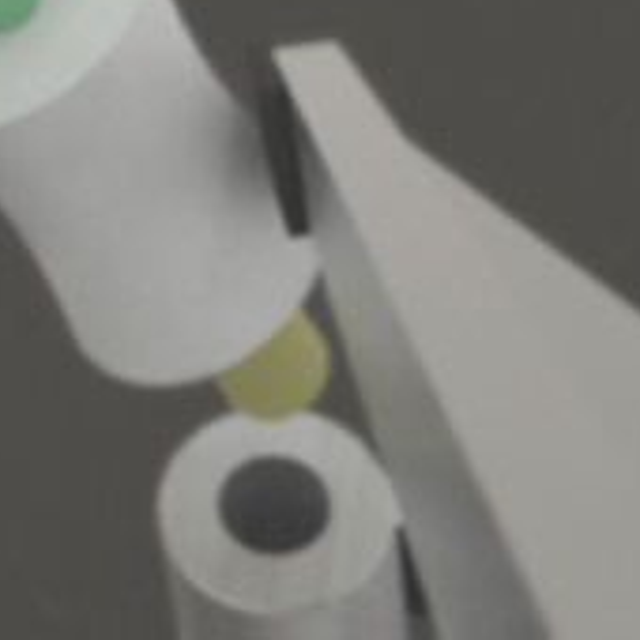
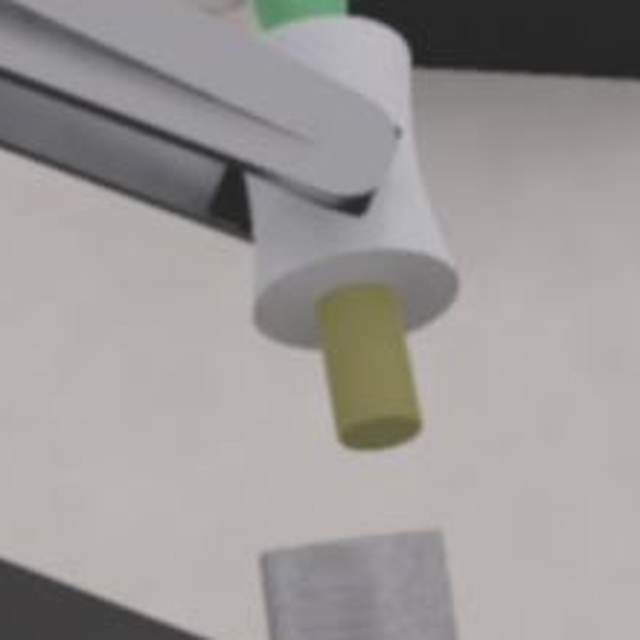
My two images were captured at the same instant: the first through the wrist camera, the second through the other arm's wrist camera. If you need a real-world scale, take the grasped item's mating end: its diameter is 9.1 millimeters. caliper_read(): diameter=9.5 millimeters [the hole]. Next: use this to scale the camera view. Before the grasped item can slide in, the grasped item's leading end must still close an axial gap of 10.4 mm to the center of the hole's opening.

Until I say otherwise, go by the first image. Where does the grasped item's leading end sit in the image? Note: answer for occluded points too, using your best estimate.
(279, 374)
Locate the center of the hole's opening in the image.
(274, 504)
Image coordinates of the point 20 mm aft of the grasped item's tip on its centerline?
(168, 224)
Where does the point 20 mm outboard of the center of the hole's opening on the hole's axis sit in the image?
(250, 344)
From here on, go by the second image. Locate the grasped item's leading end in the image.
(380, 434)
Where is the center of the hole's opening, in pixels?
(349, 540)
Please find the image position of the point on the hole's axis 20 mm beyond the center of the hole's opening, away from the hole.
(323, 350)
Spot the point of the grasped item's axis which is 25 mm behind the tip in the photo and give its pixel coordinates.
(342, 228)
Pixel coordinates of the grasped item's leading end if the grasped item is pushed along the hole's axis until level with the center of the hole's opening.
(394, 534)
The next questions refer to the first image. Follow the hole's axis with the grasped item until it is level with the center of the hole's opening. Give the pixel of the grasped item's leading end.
(290, 455)
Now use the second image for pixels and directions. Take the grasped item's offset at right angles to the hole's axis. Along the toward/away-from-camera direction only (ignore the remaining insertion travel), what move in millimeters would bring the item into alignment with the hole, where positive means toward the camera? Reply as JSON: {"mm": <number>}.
{"mm": -1.3}
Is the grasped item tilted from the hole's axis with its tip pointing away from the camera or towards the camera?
Towards
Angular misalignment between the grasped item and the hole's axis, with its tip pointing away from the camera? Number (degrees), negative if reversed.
-20
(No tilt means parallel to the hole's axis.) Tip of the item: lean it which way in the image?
Left
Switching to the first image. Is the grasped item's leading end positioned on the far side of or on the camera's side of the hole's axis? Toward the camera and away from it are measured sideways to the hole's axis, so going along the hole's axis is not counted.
Far side
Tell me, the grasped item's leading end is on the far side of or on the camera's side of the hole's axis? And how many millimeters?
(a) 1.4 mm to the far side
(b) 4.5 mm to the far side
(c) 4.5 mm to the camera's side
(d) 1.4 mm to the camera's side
b
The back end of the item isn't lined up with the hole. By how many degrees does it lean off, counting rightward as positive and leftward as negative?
-20°
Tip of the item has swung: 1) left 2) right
2
